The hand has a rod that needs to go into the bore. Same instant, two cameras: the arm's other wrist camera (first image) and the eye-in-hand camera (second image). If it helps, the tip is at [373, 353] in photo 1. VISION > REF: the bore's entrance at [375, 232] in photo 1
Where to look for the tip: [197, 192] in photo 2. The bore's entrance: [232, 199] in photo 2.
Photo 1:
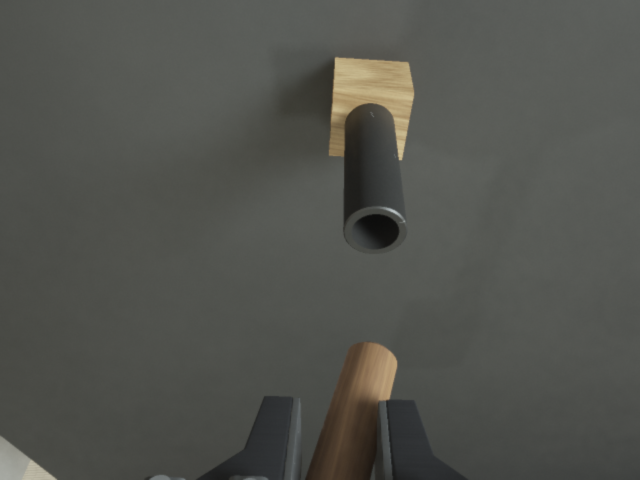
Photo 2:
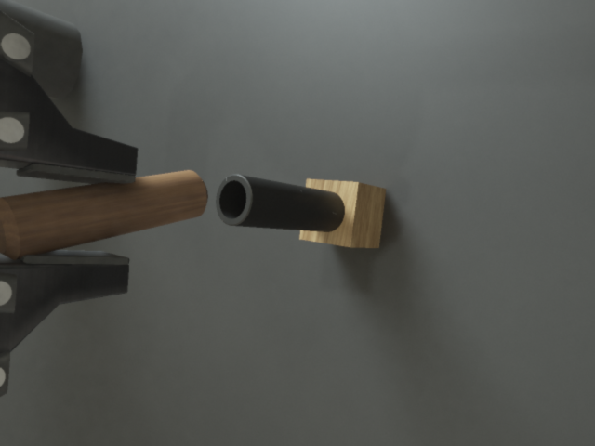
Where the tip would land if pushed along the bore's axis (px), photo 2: [267, 202]
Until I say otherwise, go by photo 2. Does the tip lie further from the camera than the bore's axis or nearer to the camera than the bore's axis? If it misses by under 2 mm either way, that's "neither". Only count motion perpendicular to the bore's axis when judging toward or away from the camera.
Nearer
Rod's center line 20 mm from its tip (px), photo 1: [353, 424]
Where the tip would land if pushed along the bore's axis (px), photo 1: [370, 272]
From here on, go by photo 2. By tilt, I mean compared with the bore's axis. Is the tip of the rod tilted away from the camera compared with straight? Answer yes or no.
no
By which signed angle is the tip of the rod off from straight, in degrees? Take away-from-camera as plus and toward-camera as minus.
-2.0°
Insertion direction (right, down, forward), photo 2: [0.62, 0.05, 0.78]
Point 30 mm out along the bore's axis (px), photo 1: [380, 322]
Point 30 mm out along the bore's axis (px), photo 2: [154, 189]
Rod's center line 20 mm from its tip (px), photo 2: [127, 206]
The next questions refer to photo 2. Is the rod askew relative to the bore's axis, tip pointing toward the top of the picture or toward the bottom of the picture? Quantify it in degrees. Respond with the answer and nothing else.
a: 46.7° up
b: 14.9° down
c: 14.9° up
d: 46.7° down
c
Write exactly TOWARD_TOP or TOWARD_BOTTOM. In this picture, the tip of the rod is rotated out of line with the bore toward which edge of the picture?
TOWARD_TOP
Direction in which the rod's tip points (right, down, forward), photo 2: [0.66, -0.20, 0.73]
